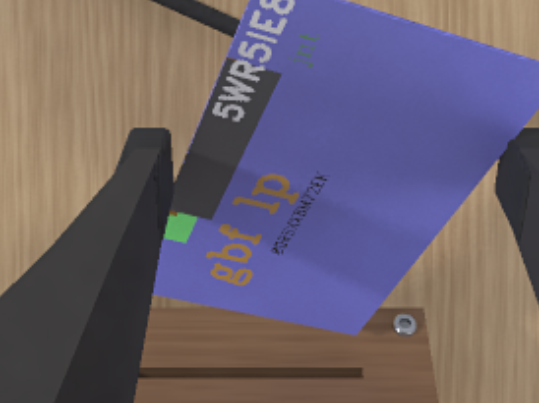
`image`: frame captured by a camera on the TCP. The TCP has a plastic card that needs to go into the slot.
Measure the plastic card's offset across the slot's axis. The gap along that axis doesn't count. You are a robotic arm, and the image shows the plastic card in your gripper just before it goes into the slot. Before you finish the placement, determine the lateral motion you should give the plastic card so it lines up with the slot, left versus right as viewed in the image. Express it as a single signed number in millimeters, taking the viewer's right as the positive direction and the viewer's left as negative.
-1.6 mm

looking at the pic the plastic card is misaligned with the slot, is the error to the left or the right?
to the right

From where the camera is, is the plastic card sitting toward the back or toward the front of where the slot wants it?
back

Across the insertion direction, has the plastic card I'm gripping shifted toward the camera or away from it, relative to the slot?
It has shifted away from the camera.

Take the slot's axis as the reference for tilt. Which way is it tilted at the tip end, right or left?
left
